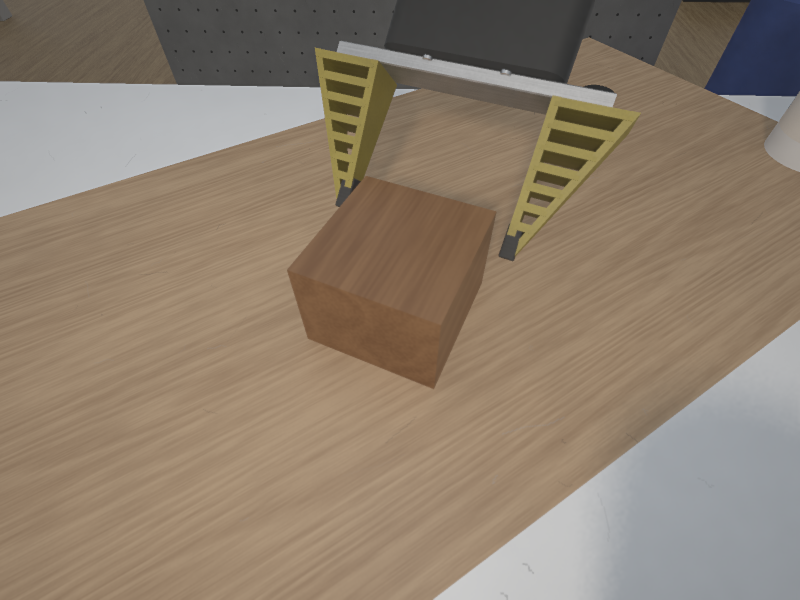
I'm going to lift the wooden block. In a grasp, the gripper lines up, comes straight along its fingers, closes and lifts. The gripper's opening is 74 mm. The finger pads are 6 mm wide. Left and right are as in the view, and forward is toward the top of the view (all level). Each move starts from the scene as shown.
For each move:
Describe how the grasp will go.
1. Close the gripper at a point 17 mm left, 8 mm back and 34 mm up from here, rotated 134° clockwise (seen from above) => The fingers miss it, and close on air.
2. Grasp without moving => It's held firmly, and lifts cleanly.
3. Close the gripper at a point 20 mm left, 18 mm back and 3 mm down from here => A finger hits the wooden block on the way in.
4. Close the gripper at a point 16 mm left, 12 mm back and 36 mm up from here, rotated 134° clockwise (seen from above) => The fingers miss it, and close on air.
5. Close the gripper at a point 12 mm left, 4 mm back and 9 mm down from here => A finger hits the wooden block on the way in.
